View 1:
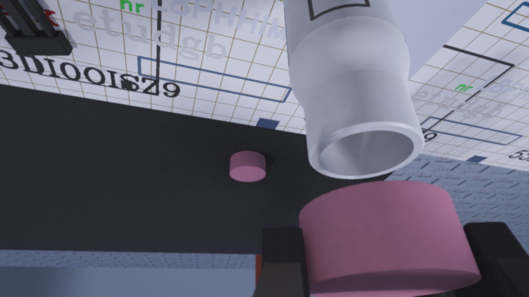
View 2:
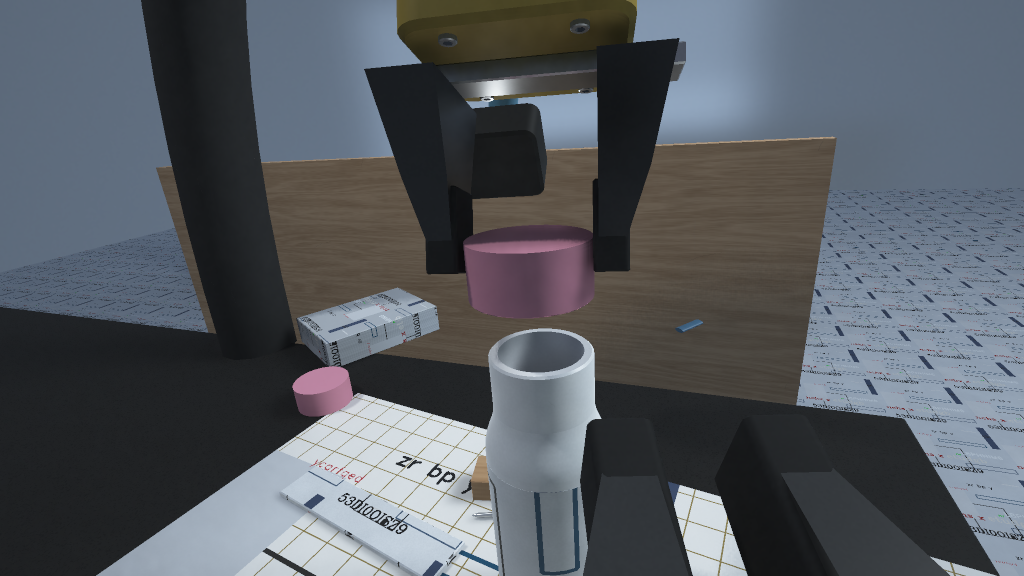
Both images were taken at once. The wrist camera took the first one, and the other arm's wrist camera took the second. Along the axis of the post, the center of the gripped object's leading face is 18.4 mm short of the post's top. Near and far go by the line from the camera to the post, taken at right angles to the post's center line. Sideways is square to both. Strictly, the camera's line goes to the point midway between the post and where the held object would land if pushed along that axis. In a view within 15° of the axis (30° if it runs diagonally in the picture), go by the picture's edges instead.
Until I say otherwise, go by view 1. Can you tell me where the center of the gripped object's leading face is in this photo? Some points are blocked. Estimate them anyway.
[370, 213]
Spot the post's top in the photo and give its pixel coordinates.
[364, 156]
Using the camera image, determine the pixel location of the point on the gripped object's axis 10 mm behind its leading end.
[379, 250]
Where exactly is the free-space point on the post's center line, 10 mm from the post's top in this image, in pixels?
[371, 186]
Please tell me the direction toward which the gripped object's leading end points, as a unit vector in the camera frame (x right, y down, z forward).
[-0.02, -0.83, 0.56]
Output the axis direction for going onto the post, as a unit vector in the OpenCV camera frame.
[-0.02, -0.85, 0.53]
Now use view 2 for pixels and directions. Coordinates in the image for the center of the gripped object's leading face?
[531, 295]
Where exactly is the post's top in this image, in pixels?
[540, 350]
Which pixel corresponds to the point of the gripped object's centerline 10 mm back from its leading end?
[529, 264]
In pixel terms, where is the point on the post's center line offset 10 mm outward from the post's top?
[539, 322]
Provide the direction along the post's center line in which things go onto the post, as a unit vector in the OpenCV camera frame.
[0.07, 0.94, 0.35]
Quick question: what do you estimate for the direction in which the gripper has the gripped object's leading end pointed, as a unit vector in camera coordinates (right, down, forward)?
[0.07, 0.95, 0.31]
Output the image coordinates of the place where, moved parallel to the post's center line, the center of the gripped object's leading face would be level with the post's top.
[534, 348]
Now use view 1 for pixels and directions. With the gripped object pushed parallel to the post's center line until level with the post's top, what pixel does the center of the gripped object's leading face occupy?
[358, 154]
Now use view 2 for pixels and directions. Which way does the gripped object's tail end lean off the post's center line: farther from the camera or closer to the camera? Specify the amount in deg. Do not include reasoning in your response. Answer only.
2° farther
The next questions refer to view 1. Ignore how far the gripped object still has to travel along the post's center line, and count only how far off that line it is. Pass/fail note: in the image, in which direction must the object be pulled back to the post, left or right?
Right
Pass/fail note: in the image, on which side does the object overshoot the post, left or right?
Left
